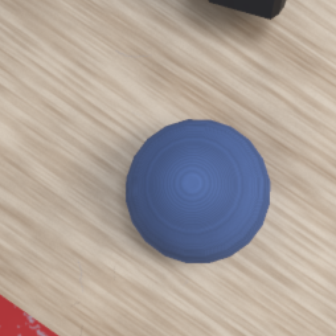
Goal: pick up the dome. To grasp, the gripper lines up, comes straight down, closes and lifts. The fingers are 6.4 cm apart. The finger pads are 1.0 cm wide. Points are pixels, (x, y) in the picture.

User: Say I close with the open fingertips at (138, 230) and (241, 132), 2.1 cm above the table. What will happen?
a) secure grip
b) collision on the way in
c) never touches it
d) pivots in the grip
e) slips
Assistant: e
